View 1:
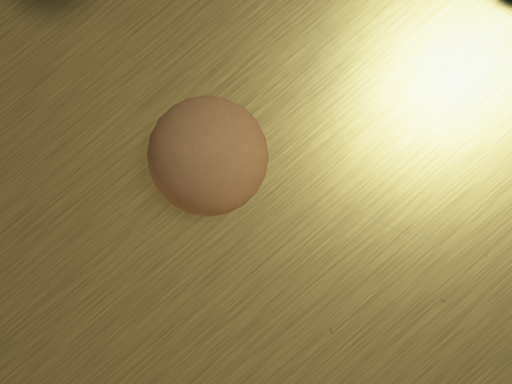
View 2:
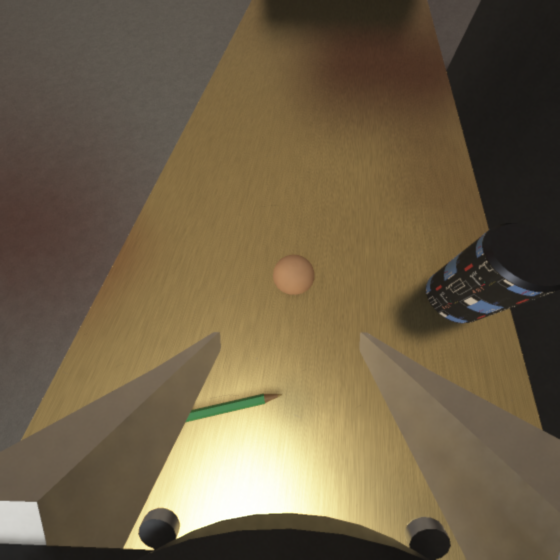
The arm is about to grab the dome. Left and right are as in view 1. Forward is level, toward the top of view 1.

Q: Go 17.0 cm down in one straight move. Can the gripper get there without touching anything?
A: No
